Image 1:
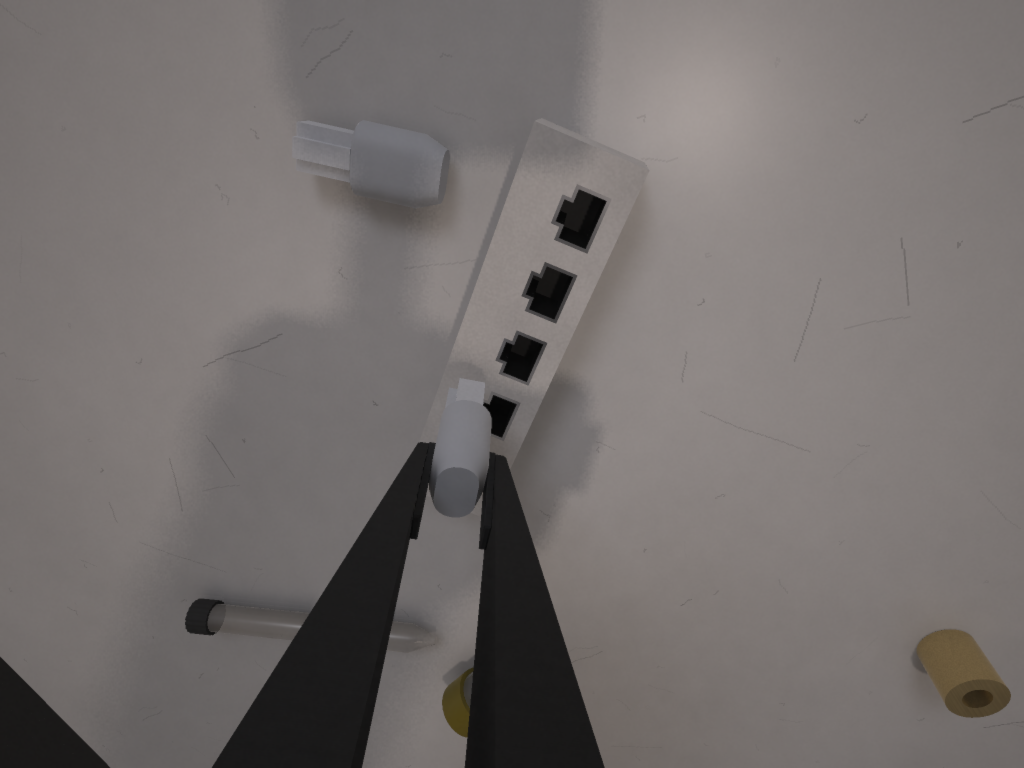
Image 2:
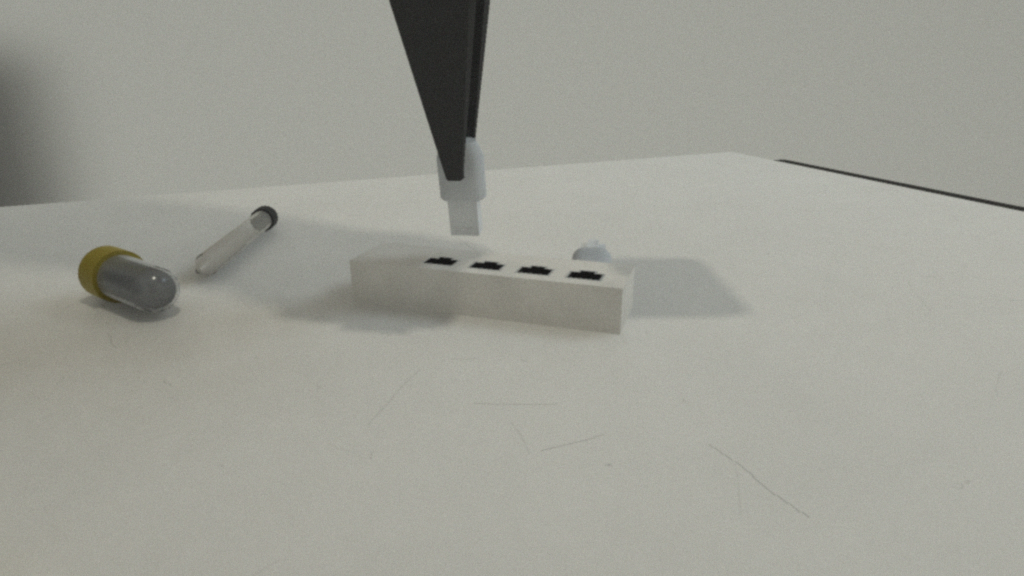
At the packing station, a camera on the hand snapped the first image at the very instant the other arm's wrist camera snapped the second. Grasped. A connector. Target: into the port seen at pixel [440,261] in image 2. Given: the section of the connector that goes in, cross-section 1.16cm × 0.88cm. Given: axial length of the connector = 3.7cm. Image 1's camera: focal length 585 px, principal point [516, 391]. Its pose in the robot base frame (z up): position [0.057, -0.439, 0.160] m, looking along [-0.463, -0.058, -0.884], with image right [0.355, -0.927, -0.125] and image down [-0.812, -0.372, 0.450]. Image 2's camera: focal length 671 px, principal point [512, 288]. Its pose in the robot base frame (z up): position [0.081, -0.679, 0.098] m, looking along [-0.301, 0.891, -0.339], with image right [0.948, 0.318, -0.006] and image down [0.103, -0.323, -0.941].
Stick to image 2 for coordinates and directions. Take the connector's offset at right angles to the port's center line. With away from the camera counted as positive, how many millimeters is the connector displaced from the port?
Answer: 5.3 mm

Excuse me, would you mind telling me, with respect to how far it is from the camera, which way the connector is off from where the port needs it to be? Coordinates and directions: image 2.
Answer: Too far from the camera

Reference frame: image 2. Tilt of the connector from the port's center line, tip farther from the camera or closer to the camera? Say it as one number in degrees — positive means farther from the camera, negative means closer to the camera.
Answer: 7.0

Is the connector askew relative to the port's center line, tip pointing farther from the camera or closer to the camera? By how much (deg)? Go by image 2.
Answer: 7.0° farther

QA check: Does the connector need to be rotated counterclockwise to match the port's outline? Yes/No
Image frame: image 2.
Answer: No

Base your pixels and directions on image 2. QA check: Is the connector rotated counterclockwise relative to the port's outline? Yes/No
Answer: Yes
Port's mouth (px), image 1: [497, 416]
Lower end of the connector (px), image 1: [468, 398]
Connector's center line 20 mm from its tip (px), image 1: [462, 443]
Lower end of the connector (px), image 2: [467, 232]
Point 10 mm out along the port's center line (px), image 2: [439, 237]
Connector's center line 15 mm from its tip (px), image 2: [463, 197]
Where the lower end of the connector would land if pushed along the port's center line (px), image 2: [467, 256]
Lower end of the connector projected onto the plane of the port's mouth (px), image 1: [476, 381]
